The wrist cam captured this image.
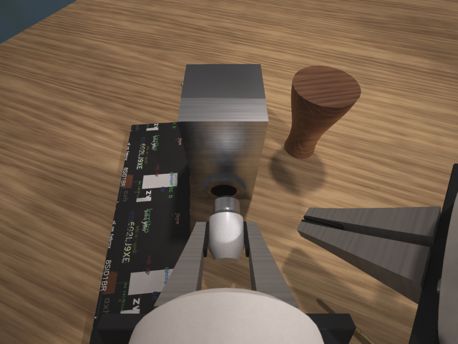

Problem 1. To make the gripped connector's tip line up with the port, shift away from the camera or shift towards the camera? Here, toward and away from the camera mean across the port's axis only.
away
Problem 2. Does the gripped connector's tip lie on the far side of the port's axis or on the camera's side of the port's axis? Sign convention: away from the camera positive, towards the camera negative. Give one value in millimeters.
-4.0
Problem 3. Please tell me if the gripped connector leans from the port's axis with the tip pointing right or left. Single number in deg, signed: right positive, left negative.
-0.1
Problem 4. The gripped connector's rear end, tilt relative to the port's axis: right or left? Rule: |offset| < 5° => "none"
none
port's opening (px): (223, 191)
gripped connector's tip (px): (226, 199)
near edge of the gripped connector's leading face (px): (226, 195)
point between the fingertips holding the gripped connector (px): (226, 225)
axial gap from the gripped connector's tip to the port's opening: 8.6 mm
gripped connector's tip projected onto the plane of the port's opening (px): (226, 188)
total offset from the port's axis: 4.3 mm
